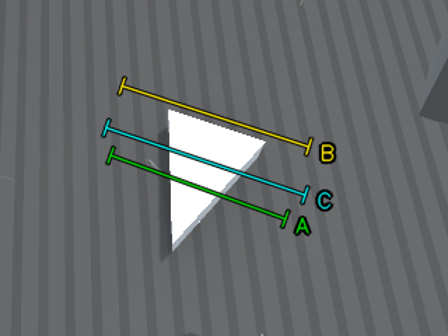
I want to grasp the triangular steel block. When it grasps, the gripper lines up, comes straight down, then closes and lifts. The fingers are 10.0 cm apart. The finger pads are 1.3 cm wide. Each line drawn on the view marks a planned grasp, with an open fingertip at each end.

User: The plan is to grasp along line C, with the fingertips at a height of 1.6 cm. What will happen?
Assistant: It's held firmly, and lifts cleanly.
